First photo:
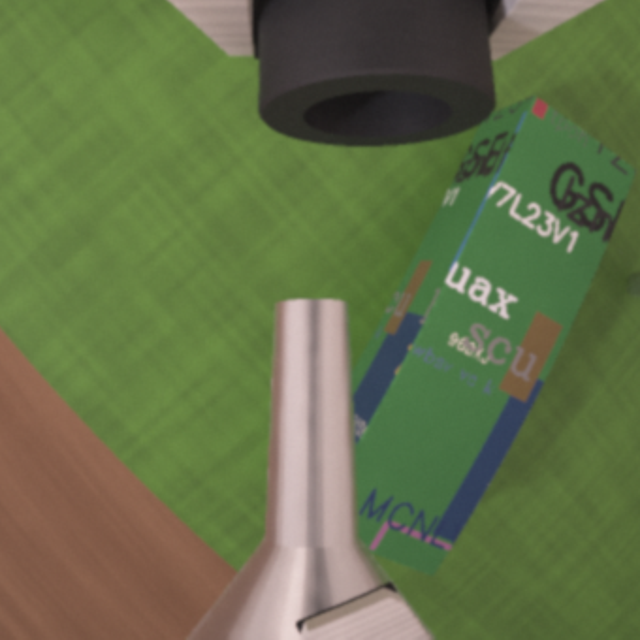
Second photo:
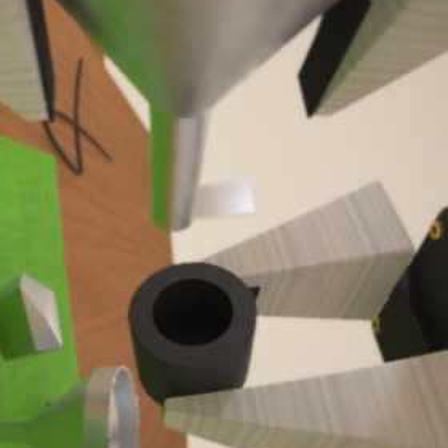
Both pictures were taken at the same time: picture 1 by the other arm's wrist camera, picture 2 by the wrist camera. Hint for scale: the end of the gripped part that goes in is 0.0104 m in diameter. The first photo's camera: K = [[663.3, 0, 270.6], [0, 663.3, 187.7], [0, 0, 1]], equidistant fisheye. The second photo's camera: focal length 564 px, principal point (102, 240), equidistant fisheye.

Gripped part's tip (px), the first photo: (311, 304)
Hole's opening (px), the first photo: (377, 116)
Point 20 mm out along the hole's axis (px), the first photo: (383, 289)
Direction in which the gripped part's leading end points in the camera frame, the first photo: [0.00, -0.95, 0.30]
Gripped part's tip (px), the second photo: (172, 216)
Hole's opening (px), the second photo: (192, 311)
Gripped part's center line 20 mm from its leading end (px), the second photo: (178, 133)
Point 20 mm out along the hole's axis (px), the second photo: (191, 250)
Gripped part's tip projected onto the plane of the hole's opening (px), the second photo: (176, 283)
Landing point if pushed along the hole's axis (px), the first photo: (309, 122)
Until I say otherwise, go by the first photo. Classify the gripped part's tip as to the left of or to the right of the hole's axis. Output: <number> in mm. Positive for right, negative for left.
-8.1
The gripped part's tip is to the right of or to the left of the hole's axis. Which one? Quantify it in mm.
8.1 mm left
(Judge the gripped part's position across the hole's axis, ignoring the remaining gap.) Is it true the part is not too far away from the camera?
No
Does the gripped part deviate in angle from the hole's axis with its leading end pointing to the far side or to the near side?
Far side
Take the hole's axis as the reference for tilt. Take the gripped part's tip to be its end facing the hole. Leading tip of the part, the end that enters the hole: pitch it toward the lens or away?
Toward the lens
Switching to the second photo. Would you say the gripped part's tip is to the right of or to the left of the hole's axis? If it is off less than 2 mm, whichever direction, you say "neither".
Left
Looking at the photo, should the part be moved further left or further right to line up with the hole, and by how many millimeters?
Further right, 3.3 mm
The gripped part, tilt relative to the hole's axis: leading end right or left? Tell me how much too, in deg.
6 degrees left
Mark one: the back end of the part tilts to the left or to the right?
right
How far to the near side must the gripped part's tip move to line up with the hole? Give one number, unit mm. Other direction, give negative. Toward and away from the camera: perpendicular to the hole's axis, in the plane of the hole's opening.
7.6
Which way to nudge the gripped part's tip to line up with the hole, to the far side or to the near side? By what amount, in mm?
7.6 mm to the near side
